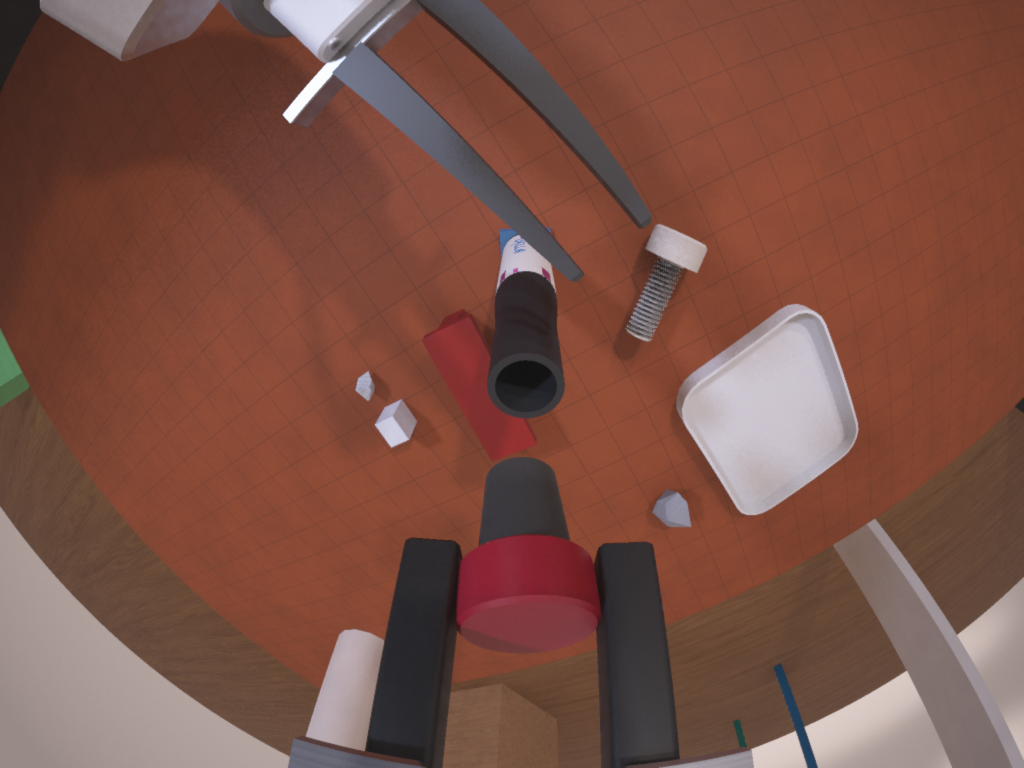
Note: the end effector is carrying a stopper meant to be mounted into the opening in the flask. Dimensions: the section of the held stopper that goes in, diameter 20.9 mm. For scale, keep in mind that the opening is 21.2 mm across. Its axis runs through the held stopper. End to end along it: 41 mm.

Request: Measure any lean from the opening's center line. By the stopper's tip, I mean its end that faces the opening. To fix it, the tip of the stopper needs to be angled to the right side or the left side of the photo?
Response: It needs to be angled to the right side.
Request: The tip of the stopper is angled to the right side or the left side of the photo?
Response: It is angled to the left side.
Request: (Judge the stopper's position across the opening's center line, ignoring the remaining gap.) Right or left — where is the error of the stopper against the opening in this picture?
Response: Left
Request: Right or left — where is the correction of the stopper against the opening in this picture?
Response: Right
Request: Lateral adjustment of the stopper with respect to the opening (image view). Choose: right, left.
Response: Right
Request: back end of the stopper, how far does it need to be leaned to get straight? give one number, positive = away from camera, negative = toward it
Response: -3°
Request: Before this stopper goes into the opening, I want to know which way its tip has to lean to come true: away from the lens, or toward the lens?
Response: Away from the lens
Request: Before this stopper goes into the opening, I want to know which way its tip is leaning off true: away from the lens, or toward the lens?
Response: Toward the lens
